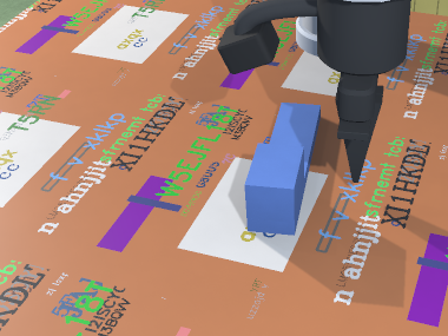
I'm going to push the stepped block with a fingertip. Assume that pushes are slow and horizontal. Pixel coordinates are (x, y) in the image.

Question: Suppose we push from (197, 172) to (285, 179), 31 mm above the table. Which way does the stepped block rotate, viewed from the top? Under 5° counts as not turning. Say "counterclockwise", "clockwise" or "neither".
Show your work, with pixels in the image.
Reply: In the image, it goes mostly right.
The center of mass is at (282, 170). Projected to the push's height, it's at (282, 155).
The push's line passes below the center of mass.
Pushing right, below the center of mass, turns it counterclockwise.
Answer: counterclockwise
